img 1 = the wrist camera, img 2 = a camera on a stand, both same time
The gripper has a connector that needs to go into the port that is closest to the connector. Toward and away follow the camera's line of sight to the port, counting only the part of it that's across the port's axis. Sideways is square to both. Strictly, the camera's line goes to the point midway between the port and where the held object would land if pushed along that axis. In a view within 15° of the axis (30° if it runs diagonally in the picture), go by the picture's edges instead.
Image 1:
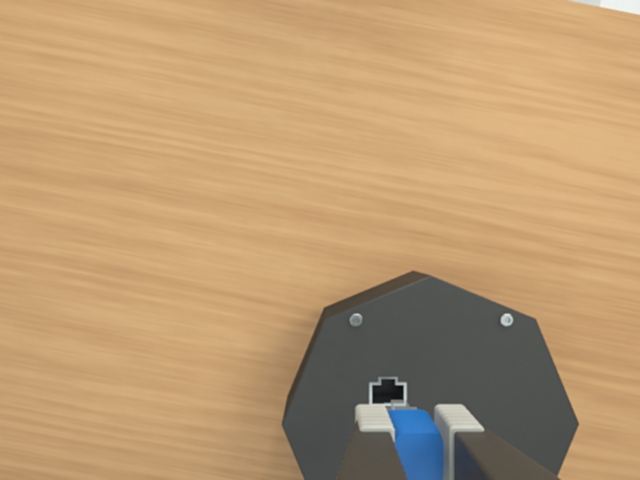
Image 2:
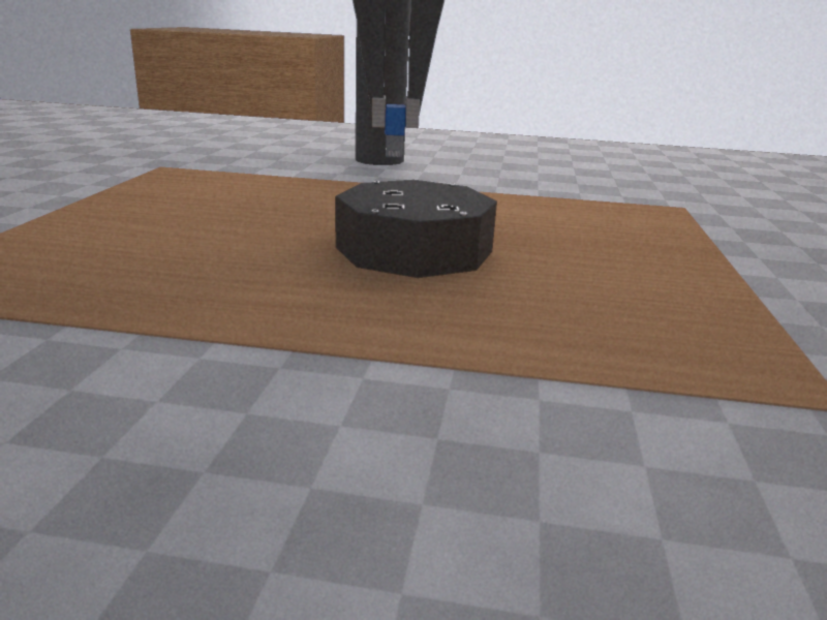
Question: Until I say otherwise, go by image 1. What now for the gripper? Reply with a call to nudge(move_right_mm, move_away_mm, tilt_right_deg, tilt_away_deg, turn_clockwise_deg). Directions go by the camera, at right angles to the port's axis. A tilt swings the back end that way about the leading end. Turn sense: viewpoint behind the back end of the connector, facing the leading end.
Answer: nudge(0.1, 0.1, 0, 0, 0)
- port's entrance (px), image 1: (388,394)
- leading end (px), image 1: (398,416)
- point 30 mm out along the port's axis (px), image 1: (400,421)
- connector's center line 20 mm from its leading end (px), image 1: (409,439)
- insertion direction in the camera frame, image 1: [-0.01, 0.00, 1.00]
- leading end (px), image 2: (394,156)
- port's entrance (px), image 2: (393,193)
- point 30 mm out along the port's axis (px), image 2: (394,150)
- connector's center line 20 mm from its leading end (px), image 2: (395,126)
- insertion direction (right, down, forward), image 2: [-0.04, 0.91, 0.41]
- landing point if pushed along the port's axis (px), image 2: (392,193)
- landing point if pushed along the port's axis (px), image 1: (387,394)
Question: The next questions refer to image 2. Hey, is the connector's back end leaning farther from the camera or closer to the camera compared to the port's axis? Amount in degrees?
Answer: 0°
